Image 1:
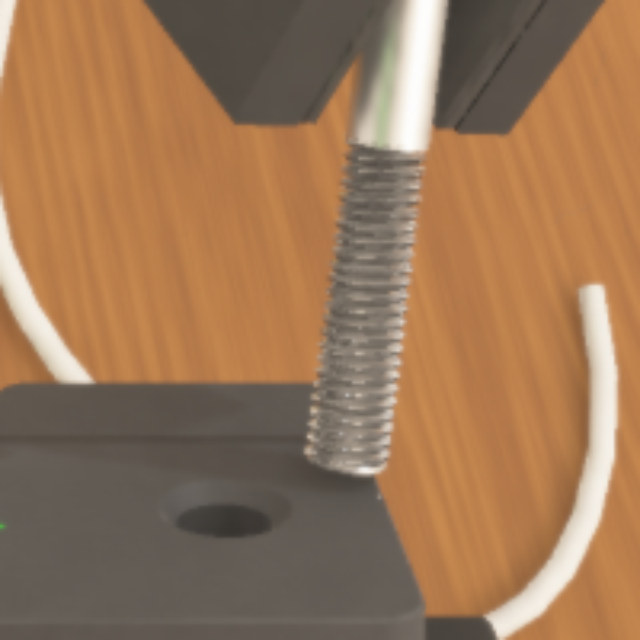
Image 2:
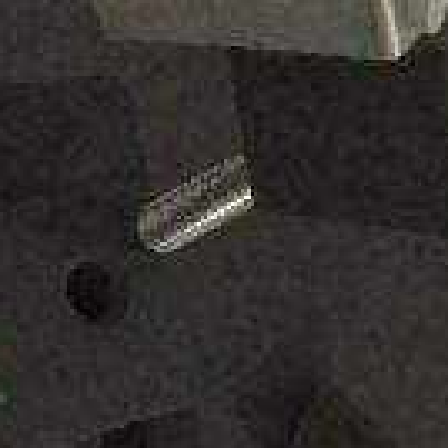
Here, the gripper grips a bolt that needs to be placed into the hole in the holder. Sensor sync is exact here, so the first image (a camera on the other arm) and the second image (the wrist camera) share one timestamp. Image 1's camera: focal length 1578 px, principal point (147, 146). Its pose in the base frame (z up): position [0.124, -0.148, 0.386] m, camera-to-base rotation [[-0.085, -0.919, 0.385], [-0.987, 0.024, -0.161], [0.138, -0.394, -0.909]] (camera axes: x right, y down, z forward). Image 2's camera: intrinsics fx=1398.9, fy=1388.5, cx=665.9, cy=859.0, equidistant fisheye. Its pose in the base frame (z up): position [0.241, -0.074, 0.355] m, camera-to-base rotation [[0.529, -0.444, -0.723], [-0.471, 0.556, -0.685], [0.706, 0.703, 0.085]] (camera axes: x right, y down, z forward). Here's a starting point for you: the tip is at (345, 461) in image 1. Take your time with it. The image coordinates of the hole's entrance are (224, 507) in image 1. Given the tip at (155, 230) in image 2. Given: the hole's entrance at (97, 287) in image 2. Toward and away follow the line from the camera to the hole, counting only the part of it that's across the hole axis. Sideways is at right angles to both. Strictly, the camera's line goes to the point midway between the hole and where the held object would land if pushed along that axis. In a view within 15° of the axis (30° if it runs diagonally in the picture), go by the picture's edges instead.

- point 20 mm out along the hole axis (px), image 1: (230, 219)
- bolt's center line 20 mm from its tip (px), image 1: (381, 182)
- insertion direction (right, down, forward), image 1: [-0.01, 0.98, 0.20]
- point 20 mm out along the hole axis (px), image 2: (213, 236)
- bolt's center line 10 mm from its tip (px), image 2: (217, 196)
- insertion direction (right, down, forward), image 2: [-0.84, -0.04, 0.55]
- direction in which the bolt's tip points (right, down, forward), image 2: [-0.86, 0.08, 0.50]
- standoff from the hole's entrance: 1.2 mm
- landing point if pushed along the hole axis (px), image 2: (149, 233)
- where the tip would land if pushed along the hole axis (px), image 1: (345, 477)
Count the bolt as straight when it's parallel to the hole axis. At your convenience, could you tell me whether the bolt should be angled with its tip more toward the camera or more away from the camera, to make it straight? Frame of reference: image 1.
Away
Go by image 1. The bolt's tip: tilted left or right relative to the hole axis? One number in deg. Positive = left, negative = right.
+5.1
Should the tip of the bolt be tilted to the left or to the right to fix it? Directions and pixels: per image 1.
The tip should be tilted to the right.
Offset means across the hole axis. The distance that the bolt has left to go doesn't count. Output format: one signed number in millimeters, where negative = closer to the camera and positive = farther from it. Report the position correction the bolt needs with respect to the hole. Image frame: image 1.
-6.1
